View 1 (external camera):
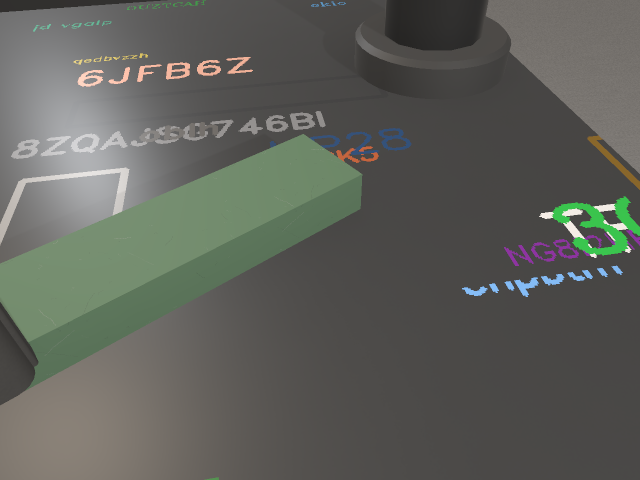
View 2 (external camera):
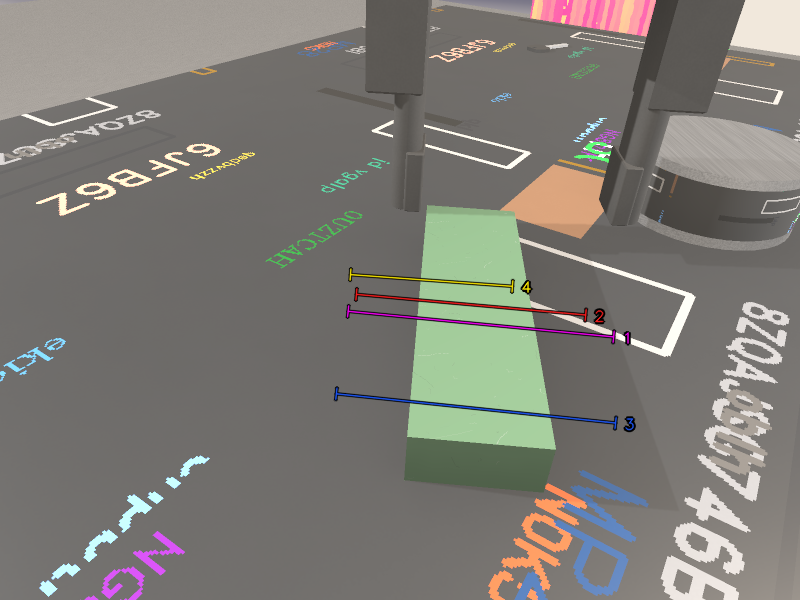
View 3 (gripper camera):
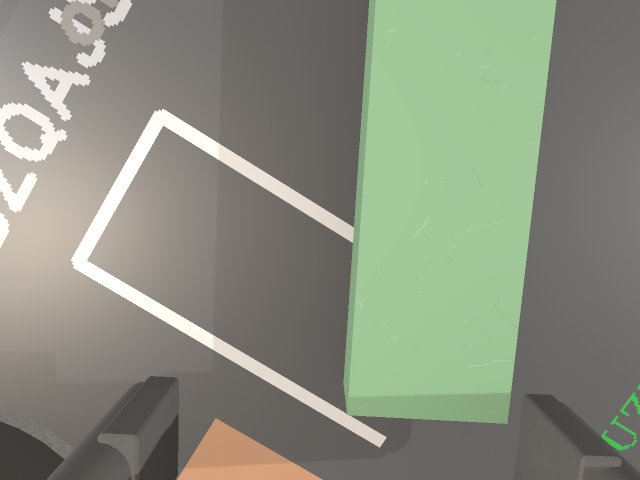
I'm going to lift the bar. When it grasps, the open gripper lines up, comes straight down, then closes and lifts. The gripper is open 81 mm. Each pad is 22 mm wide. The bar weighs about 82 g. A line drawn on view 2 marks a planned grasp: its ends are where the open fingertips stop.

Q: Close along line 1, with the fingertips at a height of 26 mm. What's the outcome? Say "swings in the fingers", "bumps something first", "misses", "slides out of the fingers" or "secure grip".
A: misses
